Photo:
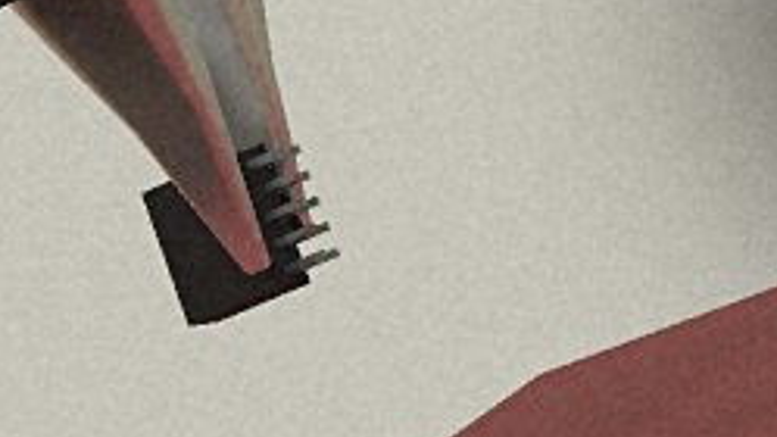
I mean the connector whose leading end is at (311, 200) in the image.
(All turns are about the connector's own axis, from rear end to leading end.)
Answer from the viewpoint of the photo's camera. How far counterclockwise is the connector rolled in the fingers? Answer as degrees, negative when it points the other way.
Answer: -14
